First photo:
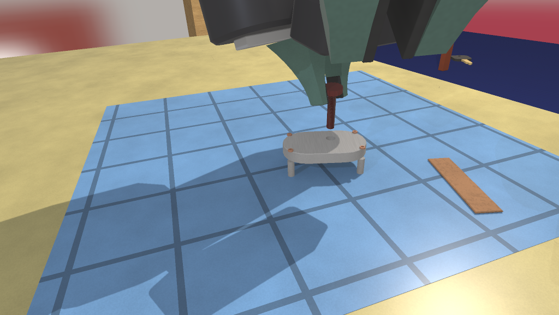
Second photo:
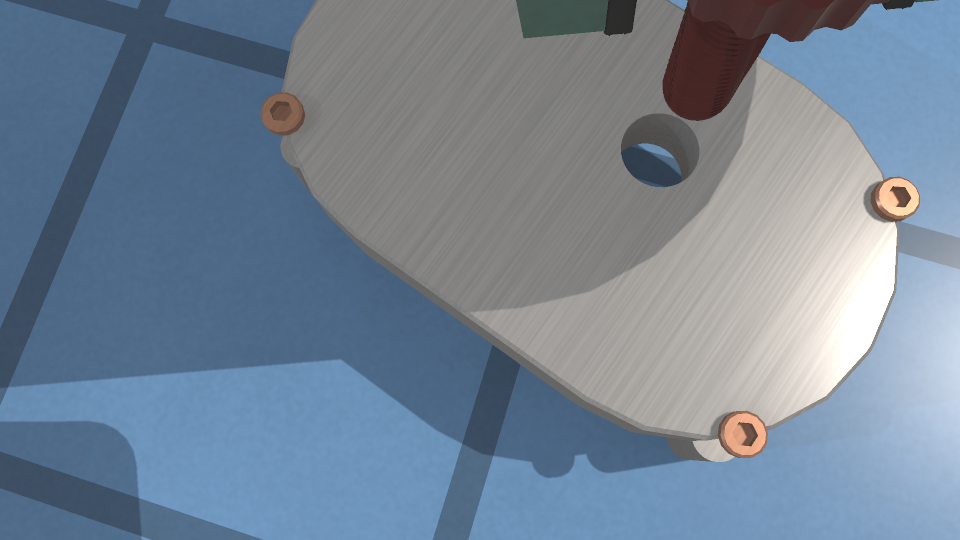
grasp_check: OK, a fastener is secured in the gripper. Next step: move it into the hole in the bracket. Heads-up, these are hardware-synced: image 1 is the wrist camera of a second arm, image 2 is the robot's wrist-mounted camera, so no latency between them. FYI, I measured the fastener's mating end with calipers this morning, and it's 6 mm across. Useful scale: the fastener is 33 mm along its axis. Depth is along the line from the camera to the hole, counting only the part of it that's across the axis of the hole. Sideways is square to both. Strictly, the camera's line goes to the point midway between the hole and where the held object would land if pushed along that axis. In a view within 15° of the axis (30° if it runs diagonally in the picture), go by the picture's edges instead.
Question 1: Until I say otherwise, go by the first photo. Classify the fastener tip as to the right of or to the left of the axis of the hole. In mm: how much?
1 mm left
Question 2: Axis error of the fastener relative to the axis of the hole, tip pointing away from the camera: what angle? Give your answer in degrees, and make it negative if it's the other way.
8
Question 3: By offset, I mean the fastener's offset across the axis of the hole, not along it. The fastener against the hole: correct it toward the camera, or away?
toward the camera
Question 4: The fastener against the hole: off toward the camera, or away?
away
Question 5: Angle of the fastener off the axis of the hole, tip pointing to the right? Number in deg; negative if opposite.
-1
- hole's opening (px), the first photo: (330, 138)
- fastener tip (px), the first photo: (330, 127)
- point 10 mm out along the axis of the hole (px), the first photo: (331, 126)
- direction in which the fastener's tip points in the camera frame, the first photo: [0.05, 0.79, 0.61]
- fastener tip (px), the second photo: (696, 88)
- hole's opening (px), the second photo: (660, 149)
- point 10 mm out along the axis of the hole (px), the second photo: (682, 106)
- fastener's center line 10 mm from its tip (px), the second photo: (716, 45)
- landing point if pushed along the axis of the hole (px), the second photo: (678, 122)
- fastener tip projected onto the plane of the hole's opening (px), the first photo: (329, 136)
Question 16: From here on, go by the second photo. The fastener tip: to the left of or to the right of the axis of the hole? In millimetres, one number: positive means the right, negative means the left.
0
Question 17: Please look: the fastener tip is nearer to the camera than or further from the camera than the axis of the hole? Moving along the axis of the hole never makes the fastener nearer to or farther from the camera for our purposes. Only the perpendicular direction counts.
further
